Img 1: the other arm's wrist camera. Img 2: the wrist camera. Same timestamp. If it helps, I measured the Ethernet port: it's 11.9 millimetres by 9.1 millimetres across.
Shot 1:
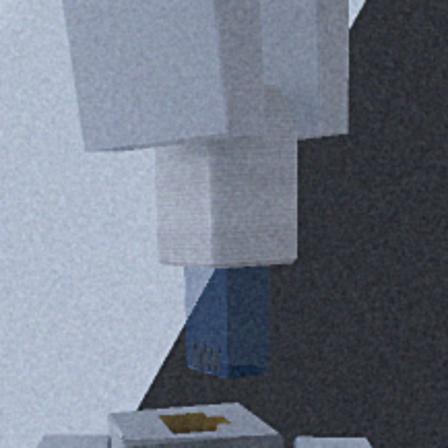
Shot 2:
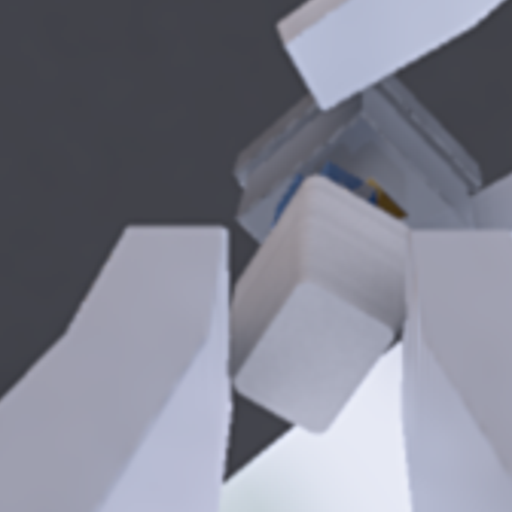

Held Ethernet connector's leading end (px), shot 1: (227, 370)
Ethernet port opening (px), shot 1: (188, 422)
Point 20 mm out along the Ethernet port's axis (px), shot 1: (183, 282)
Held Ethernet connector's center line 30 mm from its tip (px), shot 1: (222, 150)
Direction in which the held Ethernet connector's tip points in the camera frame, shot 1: [0.05, 0.98, 0.21]
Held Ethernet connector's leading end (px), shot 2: (326, 212)
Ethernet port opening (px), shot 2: (353, 225)
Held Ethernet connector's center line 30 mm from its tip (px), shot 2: (315, 324)
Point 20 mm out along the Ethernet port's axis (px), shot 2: (350, 294)
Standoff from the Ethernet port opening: 7.3 mm
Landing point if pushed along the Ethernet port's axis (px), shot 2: (328, 190)
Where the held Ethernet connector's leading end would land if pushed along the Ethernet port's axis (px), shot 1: (228, 420)
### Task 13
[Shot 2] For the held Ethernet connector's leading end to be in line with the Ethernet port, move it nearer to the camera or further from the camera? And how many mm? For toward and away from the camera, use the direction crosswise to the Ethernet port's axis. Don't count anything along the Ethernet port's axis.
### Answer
Further, 4.5 mm
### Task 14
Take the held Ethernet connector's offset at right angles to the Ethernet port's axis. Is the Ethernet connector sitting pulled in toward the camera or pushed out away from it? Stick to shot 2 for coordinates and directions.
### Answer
Pulled in toward the camera, 4.5 mm.
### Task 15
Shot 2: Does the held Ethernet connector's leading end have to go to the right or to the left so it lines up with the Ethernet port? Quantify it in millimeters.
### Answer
Right, 3.4 mm
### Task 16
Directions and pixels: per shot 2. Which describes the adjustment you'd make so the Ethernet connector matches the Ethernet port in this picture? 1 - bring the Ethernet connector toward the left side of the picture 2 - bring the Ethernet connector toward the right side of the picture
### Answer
2
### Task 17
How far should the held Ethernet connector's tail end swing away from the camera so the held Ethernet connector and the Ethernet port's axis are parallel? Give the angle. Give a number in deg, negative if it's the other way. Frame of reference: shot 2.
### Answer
0
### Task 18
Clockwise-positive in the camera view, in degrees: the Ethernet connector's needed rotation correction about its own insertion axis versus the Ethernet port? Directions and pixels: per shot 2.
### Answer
16°
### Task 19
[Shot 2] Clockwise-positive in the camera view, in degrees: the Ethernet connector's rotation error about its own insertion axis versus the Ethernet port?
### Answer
-16°
